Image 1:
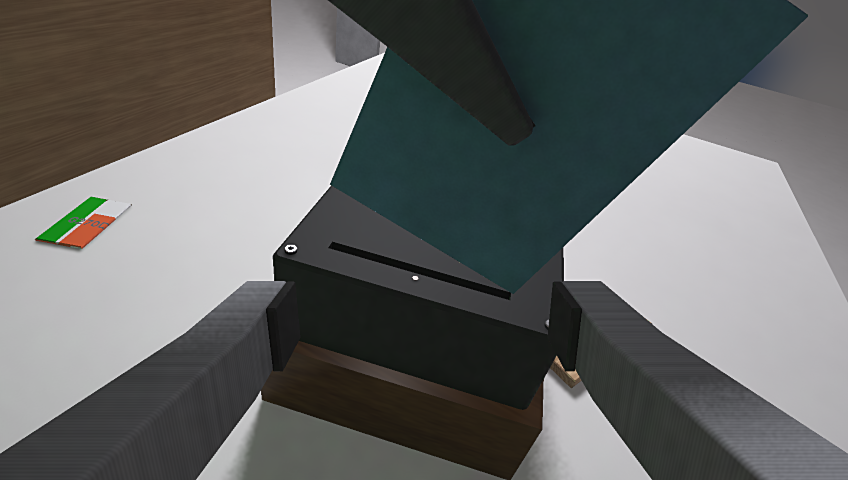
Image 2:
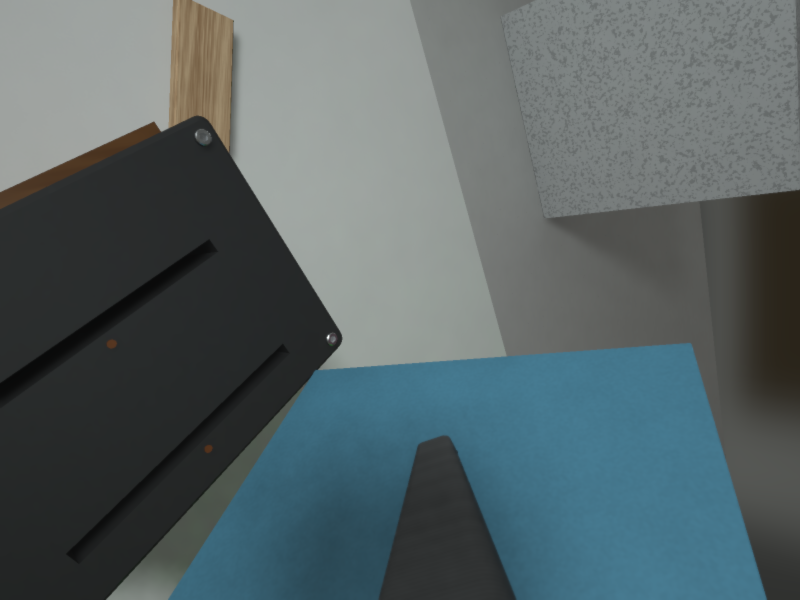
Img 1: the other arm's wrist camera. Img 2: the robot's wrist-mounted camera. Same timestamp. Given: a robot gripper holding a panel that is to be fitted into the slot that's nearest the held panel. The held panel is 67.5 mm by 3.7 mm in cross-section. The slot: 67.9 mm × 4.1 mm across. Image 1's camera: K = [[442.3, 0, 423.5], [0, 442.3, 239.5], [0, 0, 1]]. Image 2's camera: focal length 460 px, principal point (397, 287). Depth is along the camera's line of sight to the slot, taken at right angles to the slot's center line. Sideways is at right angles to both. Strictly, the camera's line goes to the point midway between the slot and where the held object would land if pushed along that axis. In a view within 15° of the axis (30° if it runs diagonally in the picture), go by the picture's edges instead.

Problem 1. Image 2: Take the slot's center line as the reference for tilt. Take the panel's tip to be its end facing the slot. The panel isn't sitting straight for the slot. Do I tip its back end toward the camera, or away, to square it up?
Toward
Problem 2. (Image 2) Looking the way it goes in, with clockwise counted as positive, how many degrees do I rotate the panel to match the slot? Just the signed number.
-2
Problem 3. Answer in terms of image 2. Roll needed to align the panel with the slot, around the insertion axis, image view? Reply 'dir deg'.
ccw 2
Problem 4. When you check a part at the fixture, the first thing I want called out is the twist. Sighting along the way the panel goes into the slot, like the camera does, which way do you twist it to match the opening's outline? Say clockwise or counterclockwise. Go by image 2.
counterclockwise
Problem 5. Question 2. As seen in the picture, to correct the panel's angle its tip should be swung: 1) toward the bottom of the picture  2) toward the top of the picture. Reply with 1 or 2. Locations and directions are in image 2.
2
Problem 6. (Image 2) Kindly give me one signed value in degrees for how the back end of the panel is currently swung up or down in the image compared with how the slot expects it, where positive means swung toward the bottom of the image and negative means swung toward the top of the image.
-16°
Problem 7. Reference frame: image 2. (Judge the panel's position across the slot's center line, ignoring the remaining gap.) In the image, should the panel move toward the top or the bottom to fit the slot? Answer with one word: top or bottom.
top
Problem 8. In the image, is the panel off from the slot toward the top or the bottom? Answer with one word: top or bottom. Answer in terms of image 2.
bottom
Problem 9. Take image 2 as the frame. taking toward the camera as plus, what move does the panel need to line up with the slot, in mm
+7 mm
